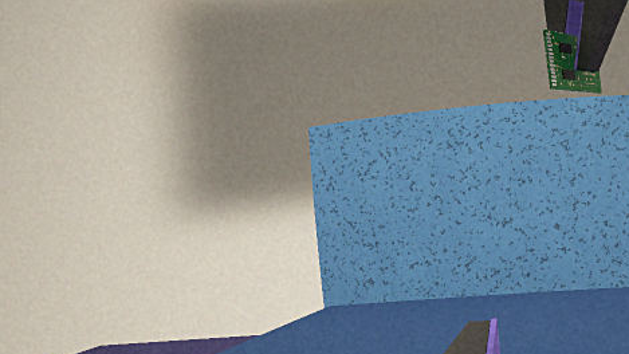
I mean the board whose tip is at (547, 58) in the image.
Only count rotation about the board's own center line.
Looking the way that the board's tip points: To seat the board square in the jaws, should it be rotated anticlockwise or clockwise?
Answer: Anticlockwise

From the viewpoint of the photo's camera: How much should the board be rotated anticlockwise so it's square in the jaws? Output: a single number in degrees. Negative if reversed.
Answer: -18

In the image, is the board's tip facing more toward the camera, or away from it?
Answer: Toward
